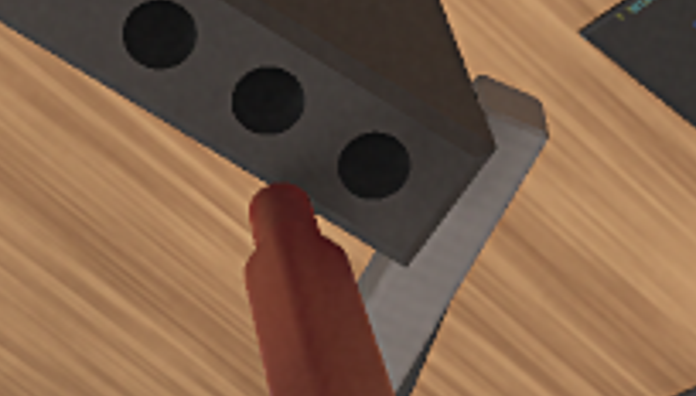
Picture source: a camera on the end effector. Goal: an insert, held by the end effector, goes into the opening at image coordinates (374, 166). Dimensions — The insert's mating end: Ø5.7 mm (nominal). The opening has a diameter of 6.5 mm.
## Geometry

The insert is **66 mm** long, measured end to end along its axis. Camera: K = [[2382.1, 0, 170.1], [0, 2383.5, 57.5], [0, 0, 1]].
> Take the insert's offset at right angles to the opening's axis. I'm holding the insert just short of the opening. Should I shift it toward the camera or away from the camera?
I should shift it toward the camera.
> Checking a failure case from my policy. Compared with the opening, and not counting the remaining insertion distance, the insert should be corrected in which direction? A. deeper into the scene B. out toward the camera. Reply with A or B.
B
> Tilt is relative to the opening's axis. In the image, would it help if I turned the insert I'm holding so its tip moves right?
Yes
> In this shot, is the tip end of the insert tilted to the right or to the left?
It's tilted to the left.
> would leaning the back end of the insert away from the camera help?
yes
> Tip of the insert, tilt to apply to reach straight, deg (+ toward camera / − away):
3°
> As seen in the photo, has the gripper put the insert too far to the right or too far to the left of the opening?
It has put it too far to the left.
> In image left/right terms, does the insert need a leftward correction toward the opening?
No
